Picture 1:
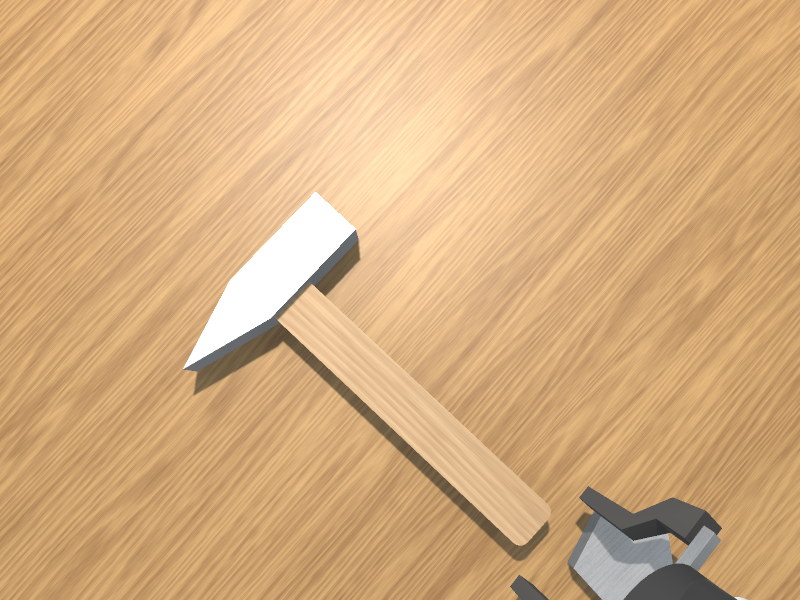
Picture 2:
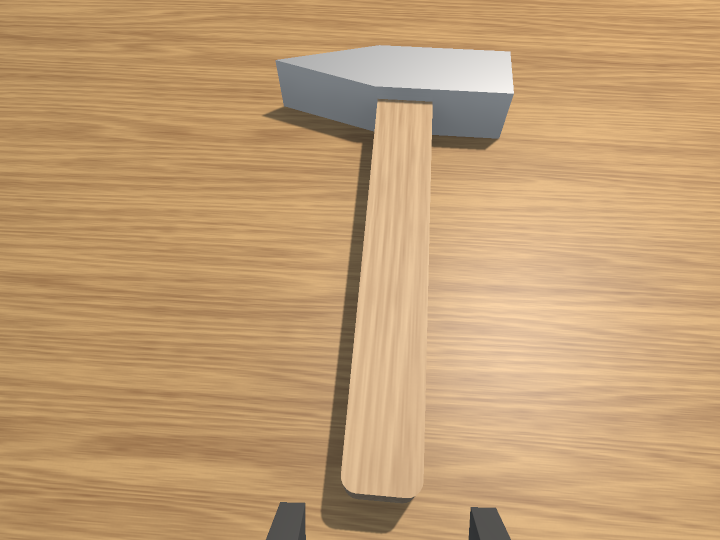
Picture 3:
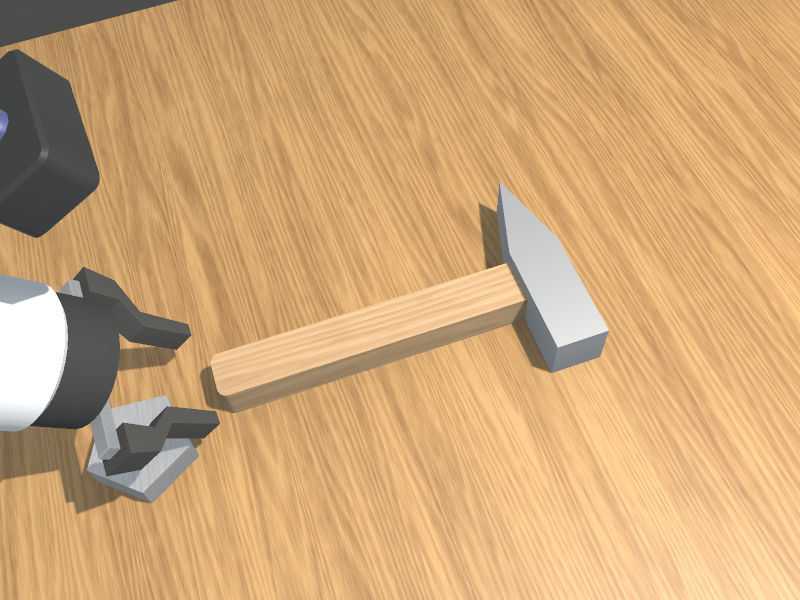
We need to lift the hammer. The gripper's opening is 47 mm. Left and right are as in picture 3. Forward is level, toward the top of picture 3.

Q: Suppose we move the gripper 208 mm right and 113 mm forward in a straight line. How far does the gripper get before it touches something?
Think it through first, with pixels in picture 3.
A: Path of the gripper's tip: (195, 379) to (580, 195)
Height above the table: 28 mm to 28 mm
After 180 mm, a finger hits the hammer at (521, 276).
Answer: About 180 mm
